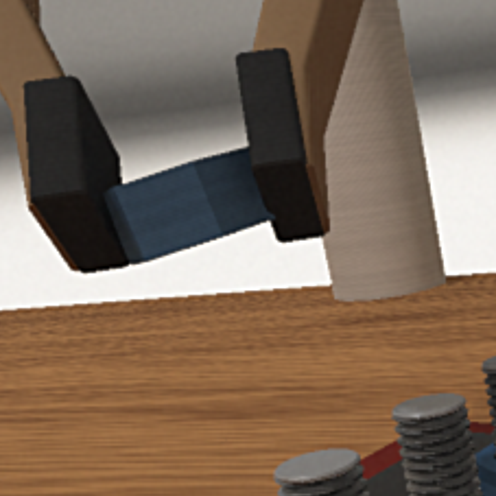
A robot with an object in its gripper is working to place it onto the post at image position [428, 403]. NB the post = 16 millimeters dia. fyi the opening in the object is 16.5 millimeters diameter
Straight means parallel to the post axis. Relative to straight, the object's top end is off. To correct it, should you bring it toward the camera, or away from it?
toward
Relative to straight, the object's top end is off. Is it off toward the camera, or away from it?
away
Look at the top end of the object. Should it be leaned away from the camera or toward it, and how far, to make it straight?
Toward the camera, 2 degrees
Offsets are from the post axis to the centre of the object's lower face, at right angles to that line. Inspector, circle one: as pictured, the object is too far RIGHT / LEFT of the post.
Left
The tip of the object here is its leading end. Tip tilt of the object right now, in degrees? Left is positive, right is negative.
-9°
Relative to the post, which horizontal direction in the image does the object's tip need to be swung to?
Left
